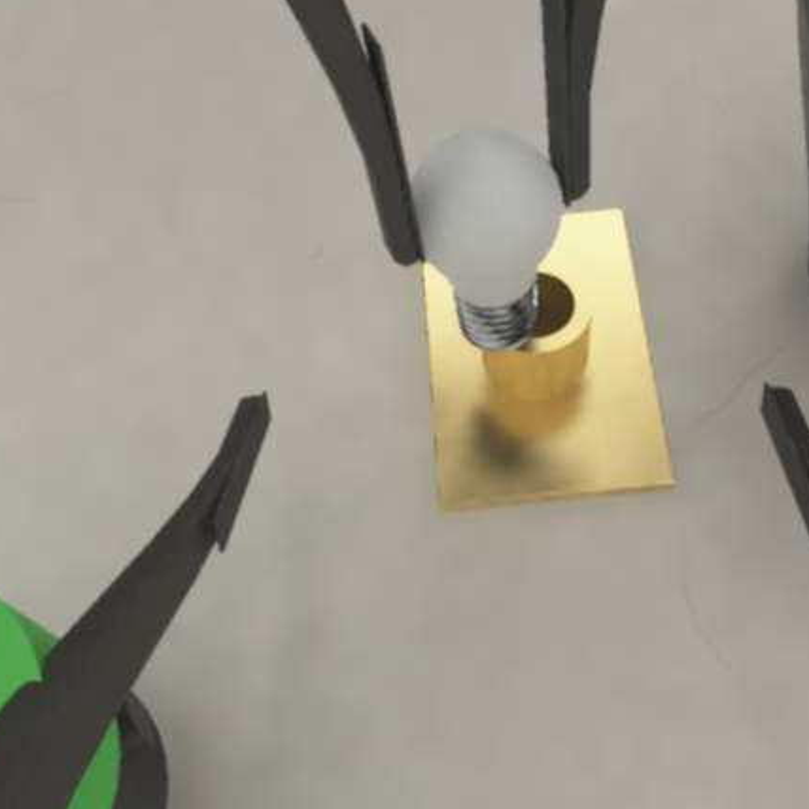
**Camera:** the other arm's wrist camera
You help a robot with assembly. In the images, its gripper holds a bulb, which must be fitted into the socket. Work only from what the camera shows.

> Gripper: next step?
Move the bulb 7 mm right and 4 mm to the far side. Then slide it straight in.
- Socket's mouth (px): (534, 304)
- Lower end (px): (497, 320)
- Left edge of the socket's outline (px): (493, 306)
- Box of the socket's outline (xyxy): [493, 271, 575, 338]
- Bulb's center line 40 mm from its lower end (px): (478, 154)
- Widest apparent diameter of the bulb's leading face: 77 px
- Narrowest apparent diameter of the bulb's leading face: 64 px
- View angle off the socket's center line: 36°
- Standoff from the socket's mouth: 2 mm
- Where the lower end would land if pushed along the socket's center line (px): (498, 326)
